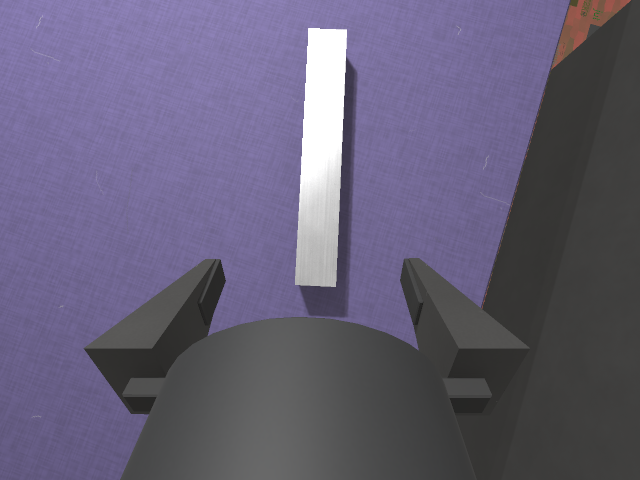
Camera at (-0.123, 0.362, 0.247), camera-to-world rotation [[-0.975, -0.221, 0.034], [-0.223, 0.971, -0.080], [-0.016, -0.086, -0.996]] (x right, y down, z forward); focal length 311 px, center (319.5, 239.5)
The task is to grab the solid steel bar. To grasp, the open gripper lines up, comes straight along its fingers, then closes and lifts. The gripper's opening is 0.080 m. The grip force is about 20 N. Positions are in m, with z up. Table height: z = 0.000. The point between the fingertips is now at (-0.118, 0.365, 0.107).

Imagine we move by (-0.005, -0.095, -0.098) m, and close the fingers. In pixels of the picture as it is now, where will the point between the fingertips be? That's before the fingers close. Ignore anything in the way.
(350, 151)

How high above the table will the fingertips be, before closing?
0.009 m

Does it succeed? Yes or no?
Yes

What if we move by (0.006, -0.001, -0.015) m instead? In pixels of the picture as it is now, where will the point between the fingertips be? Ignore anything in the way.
(302, 264)

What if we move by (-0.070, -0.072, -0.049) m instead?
(452, 180)

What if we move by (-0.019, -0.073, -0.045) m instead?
(372, 157)

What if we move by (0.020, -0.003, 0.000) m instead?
(270, 254)

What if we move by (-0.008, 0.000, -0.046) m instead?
(328, 271)

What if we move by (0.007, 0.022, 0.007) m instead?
(283, 318)

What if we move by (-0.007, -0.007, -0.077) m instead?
(329, 261)

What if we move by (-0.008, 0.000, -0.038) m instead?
(328, 272)
